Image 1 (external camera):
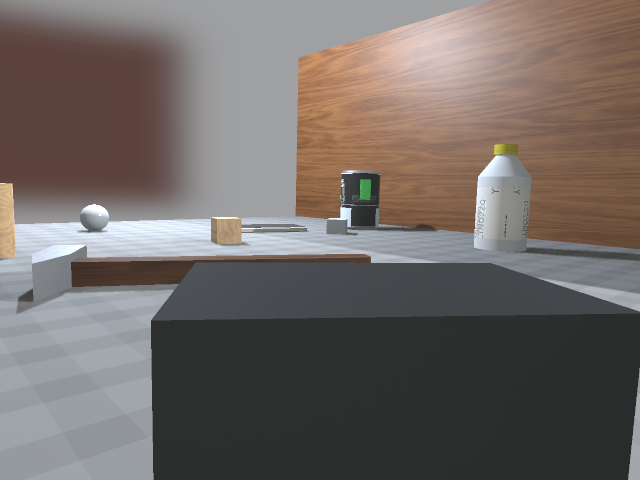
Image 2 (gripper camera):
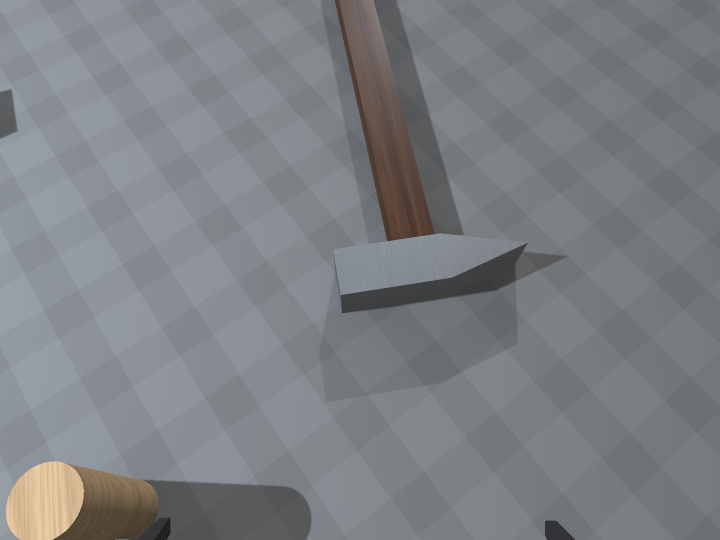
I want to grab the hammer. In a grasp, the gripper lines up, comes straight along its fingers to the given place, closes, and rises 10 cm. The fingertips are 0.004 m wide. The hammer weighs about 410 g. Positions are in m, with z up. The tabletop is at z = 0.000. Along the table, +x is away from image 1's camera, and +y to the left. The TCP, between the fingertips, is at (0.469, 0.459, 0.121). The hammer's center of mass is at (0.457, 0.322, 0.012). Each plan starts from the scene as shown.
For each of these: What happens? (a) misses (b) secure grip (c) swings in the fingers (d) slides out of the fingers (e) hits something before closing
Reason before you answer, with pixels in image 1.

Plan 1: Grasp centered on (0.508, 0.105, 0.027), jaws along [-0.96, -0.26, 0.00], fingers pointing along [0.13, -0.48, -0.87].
Open fingertips: (348, 240) and (384, 253)
Their height above the table: 0.027 m
Way in: clear.
Between the pads: nothing. They close 0.009 m short of it.
Answer: a

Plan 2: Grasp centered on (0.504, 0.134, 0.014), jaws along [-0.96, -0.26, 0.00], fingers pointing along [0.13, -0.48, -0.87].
Open fingertips: (317, 253) and (346, 269)
Their height above the table: 0.014 m
Way in: clear.
The fingers overlap it by 0.006 m from their tips.
Width at the pads: 0.021 m
Once gripped, the pads press on it head-on.
Weight: about 410 g
Center of mass: (84, 267)
That's more twist than the pads can resist.
Answer: c
